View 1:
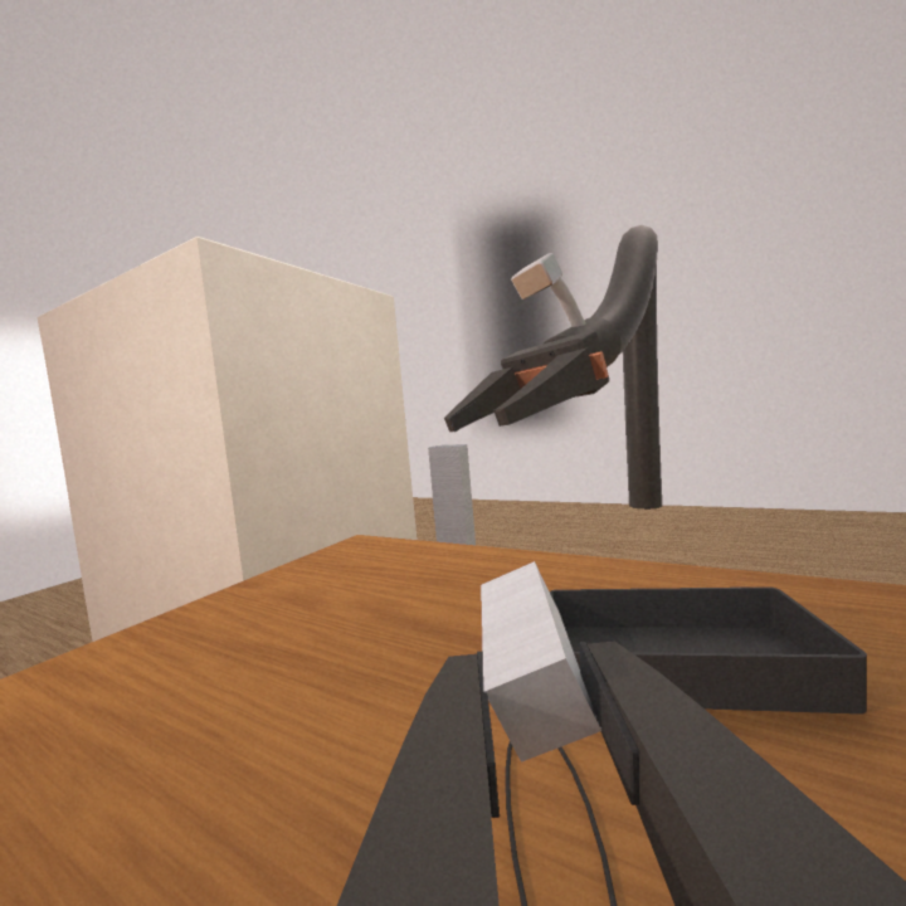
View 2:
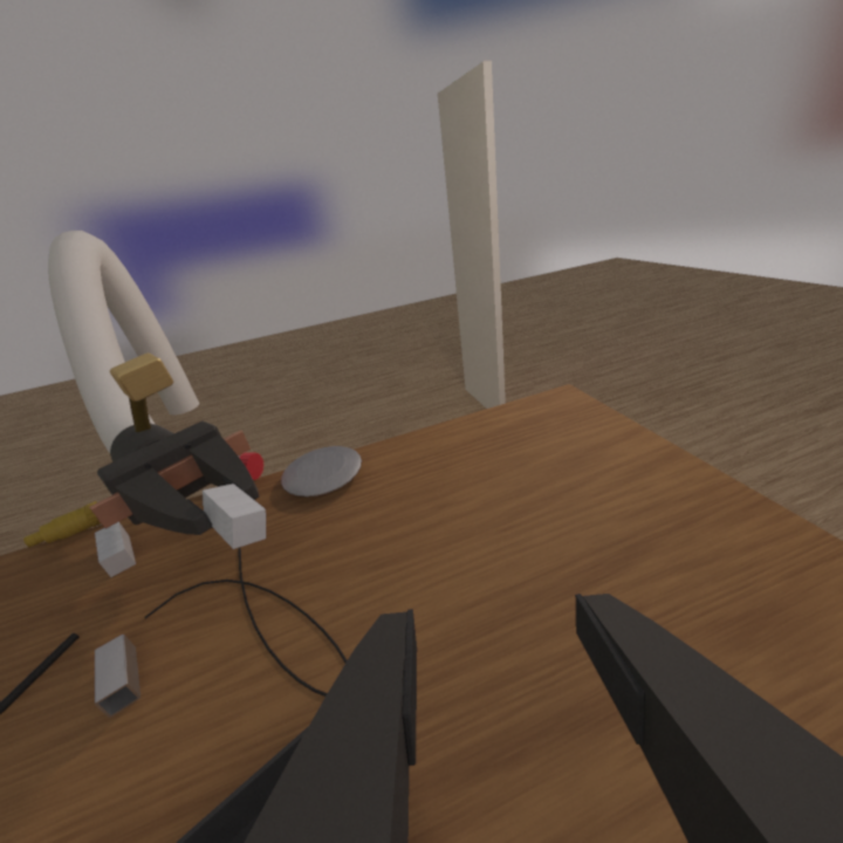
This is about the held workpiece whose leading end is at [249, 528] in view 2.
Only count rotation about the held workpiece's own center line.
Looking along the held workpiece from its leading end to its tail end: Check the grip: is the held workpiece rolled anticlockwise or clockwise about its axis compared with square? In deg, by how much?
21 degrees clockwise
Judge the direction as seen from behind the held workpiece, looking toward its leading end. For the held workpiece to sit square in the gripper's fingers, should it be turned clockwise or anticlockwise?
clockwise
